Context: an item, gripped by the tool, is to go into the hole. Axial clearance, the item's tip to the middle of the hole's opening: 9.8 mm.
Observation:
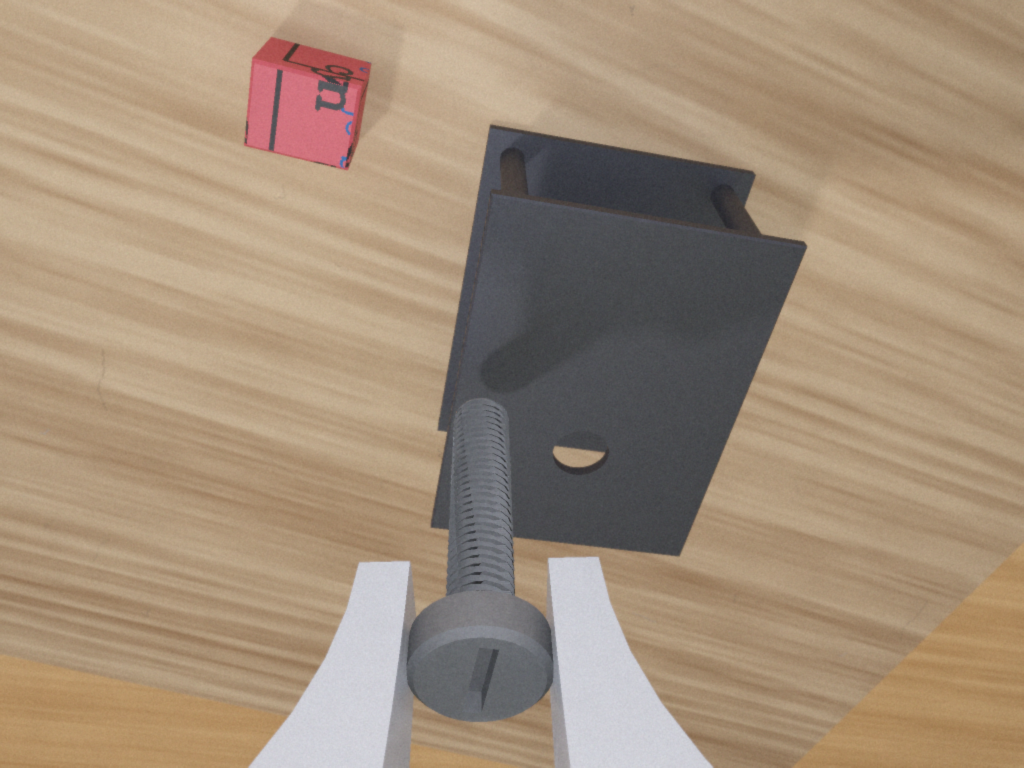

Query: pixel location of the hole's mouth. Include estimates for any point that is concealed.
[580, 453]
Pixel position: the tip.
[481, 418]
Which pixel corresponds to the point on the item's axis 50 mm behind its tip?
[480, 642]
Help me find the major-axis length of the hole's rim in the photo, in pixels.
56 px
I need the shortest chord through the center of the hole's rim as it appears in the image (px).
43 px
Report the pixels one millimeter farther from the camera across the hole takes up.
3.9
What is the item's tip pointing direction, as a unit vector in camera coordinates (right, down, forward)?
[-0.03, -0.56, 0.83]
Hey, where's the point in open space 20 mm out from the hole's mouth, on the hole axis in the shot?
[591, 522]
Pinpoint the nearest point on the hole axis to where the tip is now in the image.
[585, 485]
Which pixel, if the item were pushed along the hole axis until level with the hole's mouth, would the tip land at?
[481, 387]
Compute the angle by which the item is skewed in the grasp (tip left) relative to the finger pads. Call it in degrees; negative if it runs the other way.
0.0
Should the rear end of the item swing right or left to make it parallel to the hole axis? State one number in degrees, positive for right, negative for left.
0.0
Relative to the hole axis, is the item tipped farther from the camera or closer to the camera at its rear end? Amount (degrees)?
0.0 degrees
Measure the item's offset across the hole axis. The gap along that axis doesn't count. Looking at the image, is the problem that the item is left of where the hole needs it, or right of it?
It's left of it.
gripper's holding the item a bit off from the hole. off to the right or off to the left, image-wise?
to the left
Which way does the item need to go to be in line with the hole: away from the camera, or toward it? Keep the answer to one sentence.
It needs to go away from the camera.
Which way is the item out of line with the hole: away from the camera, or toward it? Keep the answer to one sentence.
It is out of line toward the camera.
